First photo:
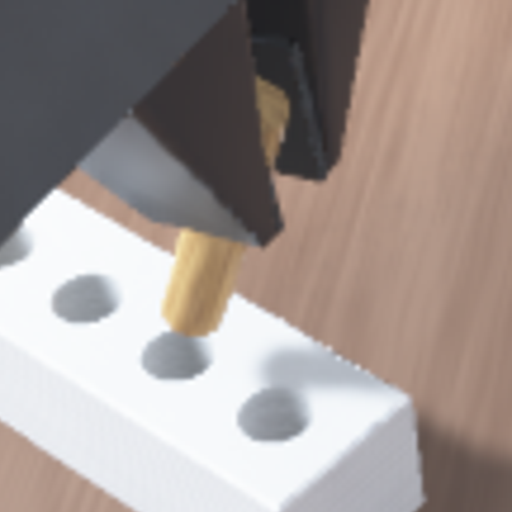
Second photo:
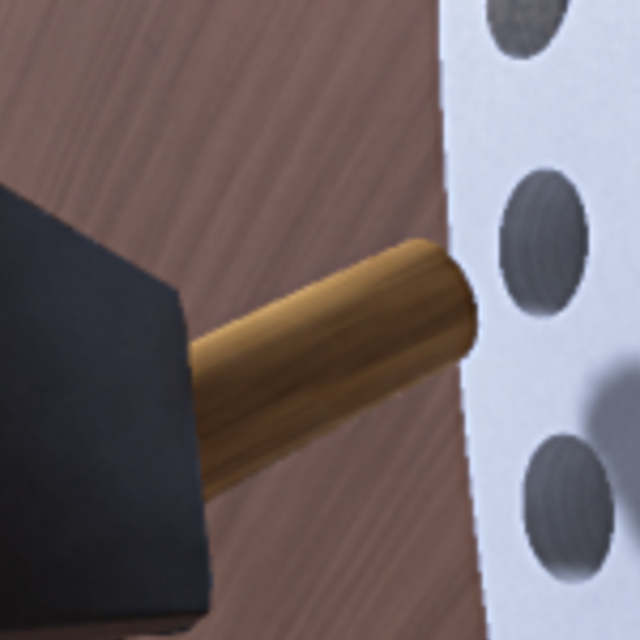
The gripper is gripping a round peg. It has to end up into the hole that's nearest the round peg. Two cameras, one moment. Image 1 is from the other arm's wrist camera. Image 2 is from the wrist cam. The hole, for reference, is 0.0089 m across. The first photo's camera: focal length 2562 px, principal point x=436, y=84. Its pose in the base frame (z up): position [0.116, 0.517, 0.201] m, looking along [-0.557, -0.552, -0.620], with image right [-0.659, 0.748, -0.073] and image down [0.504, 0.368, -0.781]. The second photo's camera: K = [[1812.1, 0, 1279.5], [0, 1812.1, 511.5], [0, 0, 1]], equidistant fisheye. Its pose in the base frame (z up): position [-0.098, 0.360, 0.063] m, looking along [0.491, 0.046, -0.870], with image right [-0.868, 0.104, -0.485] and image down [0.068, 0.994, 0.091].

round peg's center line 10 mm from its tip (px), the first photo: x=209, y=256
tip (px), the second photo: x=431, y=302
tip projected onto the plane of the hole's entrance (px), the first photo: x=202, y=365
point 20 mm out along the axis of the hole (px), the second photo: x=247, y=240
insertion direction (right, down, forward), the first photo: [0.07, 0.78, 0.62]
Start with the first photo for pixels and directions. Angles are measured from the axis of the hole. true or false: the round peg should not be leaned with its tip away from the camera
true
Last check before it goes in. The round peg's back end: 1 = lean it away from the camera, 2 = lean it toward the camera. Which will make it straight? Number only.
1
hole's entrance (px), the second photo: x=542, y=243
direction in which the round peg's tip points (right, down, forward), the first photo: [-0.25, 0.66, 0.71]
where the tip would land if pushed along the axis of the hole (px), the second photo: x=551, y=300
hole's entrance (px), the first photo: x=178, y=354
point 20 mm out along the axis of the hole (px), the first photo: x=154, y=224
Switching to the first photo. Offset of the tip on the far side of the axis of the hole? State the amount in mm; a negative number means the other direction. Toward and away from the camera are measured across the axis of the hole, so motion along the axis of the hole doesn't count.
-2.5
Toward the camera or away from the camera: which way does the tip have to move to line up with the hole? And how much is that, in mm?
2.5 mm away
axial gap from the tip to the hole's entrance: 8.6 mm
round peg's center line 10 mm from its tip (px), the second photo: x=301, y=367
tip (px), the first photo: x=192, y=310
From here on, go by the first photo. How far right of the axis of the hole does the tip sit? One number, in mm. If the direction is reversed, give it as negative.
2.5
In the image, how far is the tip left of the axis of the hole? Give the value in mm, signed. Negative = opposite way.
-2.5
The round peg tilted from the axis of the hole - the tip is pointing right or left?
left
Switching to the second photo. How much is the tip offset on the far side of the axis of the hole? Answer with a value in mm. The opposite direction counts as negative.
-1.0
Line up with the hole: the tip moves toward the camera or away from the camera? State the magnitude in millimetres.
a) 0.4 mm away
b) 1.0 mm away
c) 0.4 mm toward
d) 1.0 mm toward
b
